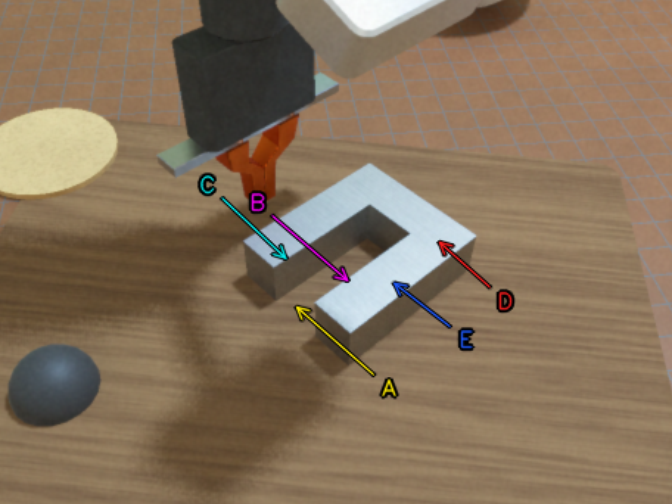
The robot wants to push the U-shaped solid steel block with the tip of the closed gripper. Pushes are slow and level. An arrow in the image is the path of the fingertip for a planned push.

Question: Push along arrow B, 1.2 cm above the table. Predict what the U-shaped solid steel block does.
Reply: It slides, and turns counterclockwise by about 25° (seen from above).
